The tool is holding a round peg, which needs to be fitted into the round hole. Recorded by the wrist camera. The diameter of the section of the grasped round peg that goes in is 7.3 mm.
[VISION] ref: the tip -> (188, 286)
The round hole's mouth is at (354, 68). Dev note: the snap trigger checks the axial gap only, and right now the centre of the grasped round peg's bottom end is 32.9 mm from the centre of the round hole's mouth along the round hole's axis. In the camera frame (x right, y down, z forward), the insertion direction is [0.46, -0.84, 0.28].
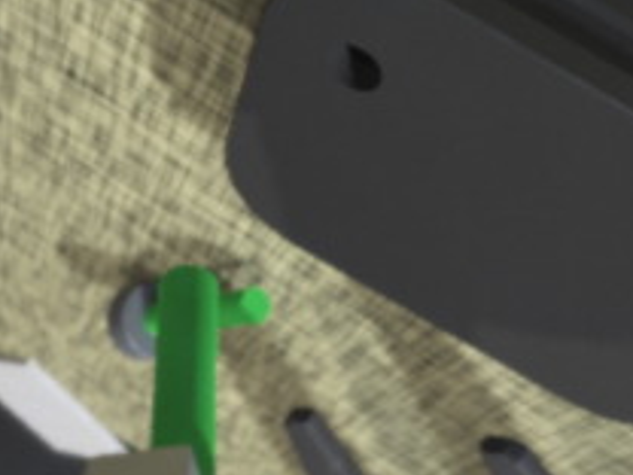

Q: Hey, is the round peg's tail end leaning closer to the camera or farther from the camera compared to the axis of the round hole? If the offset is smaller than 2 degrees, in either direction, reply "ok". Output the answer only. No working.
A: Closer
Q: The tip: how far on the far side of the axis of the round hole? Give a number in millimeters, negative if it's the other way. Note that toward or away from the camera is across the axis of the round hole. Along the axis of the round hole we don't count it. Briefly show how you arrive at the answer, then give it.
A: Tip at (188, 286), round hole at (354, 68)
Gap along the axis ≈ 32.9 mm
Pushed straight in, it lands at (305, 92)
Its miss has a component of 47.2 px farther from the camera
Scale that way ≈ 4.95 px/mm
Offset = 47.2 / 4.95 = 9.5 mm
Answer: 9.5
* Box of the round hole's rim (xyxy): [327, 44, 382, 91]
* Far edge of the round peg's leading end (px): (181, 307)
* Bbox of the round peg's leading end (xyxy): [159, 264, 217, 307]
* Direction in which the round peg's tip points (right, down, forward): [0.00, -0.81, 0.58]
